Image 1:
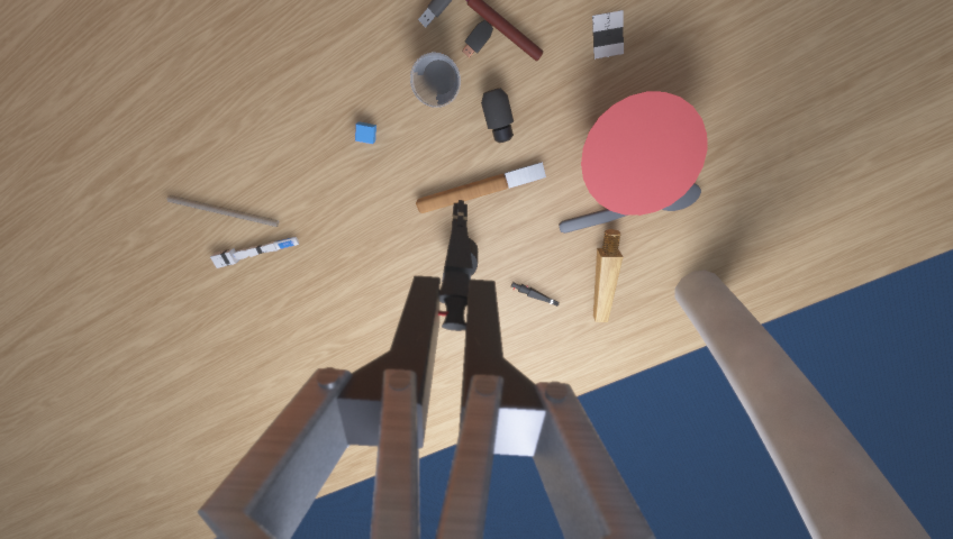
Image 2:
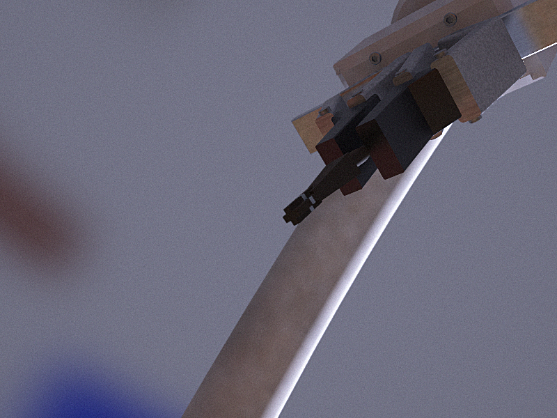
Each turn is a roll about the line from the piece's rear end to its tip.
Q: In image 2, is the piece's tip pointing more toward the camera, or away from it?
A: toward

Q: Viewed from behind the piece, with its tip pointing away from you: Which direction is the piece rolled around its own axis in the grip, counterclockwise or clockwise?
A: clockwise
